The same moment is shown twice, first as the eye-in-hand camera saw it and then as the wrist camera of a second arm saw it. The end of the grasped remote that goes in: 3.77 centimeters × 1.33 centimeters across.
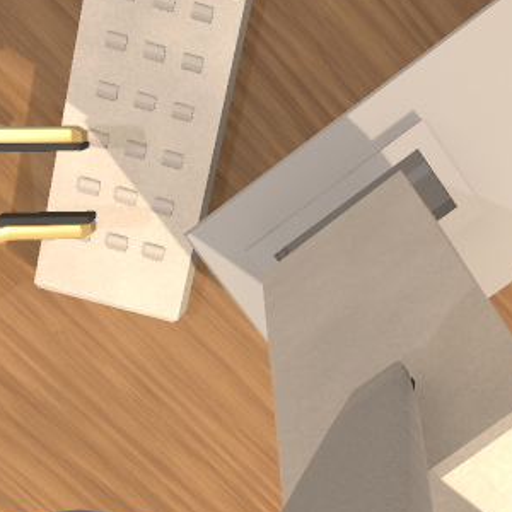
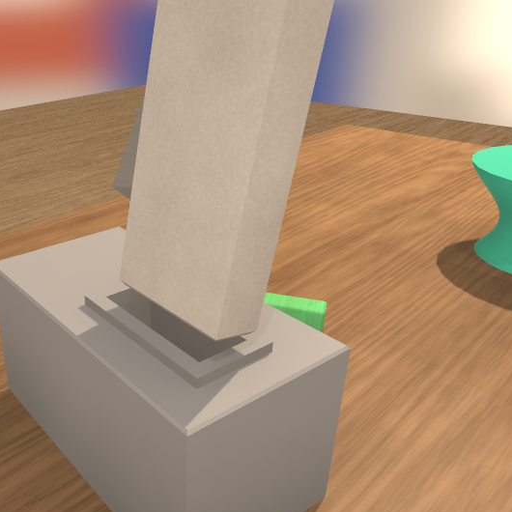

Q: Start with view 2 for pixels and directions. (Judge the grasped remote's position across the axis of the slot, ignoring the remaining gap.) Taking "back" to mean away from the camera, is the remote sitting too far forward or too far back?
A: too far forward
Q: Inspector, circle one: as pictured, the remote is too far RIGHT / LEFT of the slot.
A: Right
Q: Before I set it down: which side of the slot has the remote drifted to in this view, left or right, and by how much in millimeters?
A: Right, 2.8 millimeters
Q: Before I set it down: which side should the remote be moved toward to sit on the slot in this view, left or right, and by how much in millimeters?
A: Left, 2.8 millimeters
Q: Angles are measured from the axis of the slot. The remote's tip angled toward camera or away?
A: toward
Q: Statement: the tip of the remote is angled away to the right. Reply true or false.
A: false
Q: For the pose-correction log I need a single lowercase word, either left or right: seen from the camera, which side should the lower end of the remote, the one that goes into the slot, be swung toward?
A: right
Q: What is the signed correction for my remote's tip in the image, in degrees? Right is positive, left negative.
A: 9°
